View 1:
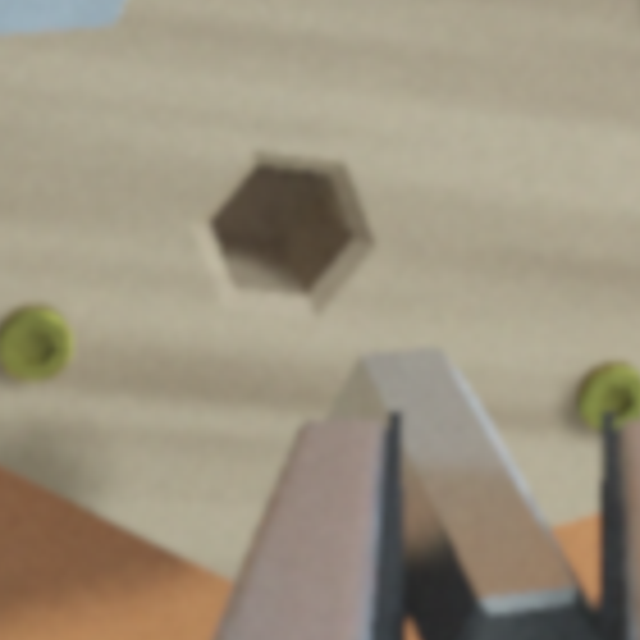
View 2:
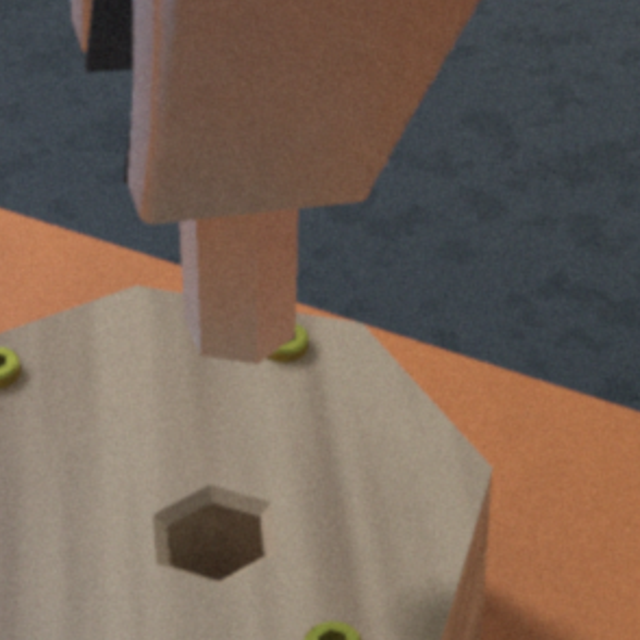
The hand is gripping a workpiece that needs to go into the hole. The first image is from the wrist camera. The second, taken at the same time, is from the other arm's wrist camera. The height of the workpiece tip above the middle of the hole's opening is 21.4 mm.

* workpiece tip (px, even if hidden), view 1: (399, 409)
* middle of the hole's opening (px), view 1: (284, 235)
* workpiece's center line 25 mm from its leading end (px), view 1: (496, 602)
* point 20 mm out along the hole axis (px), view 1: (350, 334)
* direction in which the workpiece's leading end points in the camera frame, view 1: [-0.24, -0.29, 0.92]
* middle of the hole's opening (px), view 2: (214, 533)
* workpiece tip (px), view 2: (239, 332)
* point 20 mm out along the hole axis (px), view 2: (197, 376)
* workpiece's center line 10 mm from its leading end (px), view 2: (238, 242)
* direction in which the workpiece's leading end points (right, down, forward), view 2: [-0.08, 0.66, 0.75]
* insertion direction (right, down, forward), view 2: [-0.02, 0.67, 0.74]
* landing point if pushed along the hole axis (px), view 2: (254, 501)
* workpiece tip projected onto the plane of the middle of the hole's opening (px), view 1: (325, 296)
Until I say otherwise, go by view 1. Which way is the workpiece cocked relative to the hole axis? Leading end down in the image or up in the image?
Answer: up
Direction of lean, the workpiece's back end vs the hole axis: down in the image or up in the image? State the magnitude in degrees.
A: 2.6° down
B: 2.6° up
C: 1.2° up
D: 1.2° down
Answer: A
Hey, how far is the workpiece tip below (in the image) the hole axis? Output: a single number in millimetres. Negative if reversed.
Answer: 4.7
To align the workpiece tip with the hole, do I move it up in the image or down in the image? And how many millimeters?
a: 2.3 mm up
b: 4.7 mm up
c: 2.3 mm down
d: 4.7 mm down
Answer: b
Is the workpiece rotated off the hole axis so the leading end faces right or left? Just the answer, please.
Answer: right
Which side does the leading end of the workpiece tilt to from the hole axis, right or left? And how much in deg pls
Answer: right, 2.3°
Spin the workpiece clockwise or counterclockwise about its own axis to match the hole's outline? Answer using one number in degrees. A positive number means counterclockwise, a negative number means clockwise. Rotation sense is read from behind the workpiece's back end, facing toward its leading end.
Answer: -12.8
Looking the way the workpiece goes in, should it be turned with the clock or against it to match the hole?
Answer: With it
